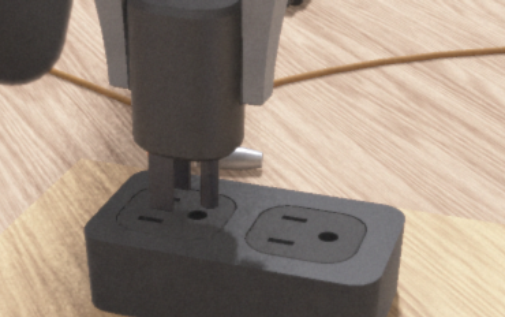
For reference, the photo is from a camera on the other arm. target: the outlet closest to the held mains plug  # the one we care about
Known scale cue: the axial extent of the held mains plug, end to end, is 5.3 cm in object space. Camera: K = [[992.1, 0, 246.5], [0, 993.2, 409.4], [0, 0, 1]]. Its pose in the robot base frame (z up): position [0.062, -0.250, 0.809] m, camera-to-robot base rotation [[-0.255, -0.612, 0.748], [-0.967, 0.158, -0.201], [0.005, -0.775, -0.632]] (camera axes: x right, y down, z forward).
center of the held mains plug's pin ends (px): (188, 202)
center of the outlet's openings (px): (177, 211)
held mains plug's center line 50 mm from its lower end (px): (187, 7)
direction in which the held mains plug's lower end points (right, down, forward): [-0.03, 0.77, 0.64]
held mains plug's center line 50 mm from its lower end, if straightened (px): (181, 6)
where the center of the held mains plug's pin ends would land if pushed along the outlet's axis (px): (189, 219)
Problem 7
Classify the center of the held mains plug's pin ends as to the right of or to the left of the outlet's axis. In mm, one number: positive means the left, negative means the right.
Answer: -3.2
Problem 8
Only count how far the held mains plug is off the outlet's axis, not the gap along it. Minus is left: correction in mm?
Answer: -3.2 mm
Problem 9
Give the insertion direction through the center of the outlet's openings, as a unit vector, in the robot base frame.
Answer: [0.00, 0.00, -1.00]
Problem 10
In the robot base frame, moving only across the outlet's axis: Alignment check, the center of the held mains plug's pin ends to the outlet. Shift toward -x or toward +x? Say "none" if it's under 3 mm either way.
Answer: +x
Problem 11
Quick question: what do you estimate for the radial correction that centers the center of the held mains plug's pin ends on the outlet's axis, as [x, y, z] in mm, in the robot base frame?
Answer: [4.9, 2.4, 0.0]
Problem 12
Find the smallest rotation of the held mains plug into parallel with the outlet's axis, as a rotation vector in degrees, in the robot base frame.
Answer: [-1, 1, 0]
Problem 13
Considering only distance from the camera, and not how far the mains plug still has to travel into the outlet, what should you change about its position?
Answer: Move it farther from the camera
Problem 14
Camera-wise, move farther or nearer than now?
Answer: Farther
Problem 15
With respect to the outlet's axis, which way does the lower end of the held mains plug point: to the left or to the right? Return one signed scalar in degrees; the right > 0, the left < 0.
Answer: -2
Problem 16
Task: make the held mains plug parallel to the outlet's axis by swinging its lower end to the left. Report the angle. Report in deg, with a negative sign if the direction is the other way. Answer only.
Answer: -2
